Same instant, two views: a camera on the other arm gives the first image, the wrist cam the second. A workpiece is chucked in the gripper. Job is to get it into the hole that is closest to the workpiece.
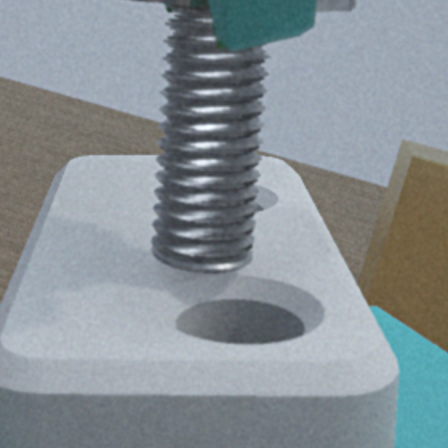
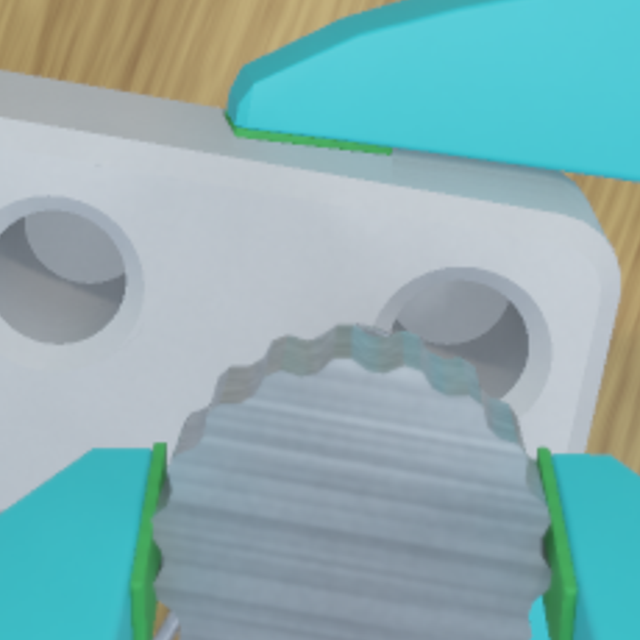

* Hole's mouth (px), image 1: x=239, y=307
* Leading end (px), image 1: x=201, y=256
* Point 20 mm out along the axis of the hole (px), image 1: x=243, y=121
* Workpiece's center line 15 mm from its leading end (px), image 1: x=210, y=128
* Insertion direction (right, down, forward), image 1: [0.00, 0.98, 0.20]
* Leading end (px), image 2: x=357, y=382
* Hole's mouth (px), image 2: x=460, y=354
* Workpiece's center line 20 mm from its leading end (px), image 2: x=354, y=460
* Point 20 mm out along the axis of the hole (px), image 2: x=475, y=441
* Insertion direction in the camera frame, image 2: [0.01, -0.22, 0.98]
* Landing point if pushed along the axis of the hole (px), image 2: x=357, y=373
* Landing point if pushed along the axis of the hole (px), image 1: x=201, y=273

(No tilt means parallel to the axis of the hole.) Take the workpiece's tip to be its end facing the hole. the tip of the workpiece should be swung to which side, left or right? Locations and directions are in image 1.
right

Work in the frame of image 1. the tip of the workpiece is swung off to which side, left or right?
left

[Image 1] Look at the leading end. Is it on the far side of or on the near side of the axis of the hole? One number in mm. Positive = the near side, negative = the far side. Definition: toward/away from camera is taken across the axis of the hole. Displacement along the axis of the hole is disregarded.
-9

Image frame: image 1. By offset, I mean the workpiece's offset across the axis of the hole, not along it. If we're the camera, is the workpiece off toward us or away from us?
away from us

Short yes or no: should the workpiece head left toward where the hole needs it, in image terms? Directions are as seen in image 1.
No

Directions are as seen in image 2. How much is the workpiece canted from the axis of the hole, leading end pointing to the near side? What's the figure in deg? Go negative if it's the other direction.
-3.6

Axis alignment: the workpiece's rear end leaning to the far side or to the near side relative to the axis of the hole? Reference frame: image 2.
Near side

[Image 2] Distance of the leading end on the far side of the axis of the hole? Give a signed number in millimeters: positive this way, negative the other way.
1

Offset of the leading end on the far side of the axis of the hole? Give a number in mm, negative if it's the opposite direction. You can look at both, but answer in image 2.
1
